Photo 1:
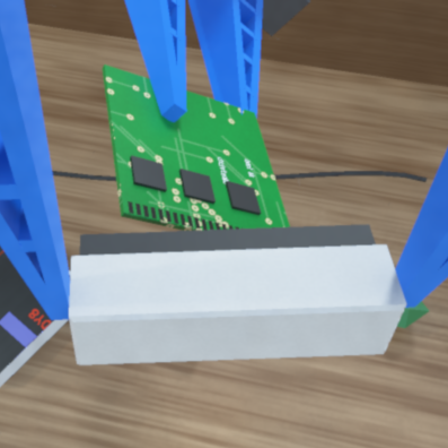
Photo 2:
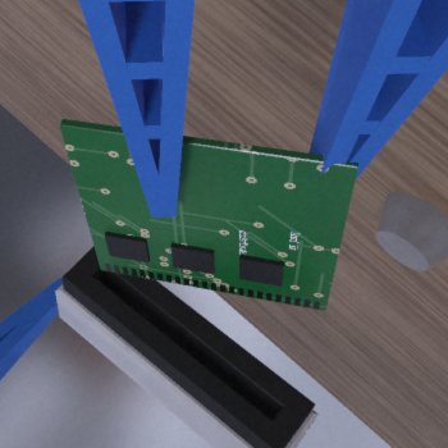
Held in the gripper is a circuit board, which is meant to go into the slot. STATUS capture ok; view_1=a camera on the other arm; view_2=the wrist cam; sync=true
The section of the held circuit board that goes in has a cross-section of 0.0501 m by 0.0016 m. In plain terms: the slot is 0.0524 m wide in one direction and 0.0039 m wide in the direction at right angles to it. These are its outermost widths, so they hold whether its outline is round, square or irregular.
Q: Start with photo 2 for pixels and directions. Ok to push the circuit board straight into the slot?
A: Not yet. Tilt the circuit board's tail end 6 degrees to the right, pivoting on its leading end. Twist it 27 degrees clockwise, as seen from its tail end. Shift the circuit board 4.2 mm to the left and 7.6 mm toward the viewer. Then slide it straight in.
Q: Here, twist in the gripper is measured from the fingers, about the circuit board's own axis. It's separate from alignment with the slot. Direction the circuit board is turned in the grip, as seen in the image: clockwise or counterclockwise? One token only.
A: clockwise
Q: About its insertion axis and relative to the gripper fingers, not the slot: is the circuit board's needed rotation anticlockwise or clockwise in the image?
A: anticlockwise
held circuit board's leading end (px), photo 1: (214, 235)
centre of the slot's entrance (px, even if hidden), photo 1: (222, 249)
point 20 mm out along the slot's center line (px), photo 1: (213, 187)
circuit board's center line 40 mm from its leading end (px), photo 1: (189, 124)
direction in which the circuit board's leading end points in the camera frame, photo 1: [0.11, 0.81, -0.58]
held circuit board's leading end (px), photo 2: (210, 287)
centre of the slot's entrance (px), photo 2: (182, 336)
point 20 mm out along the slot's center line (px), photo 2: (188, 299)
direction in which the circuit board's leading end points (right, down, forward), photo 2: [0.10, 0.59, 0.80]
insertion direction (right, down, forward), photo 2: [-0.01, 0.59, 0.81]
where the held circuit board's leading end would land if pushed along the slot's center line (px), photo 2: (205, 310)
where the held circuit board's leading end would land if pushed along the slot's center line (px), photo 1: (219, 274)
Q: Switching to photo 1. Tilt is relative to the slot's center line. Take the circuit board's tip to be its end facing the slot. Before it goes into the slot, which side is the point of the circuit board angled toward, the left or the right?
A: It's angled toward the right.
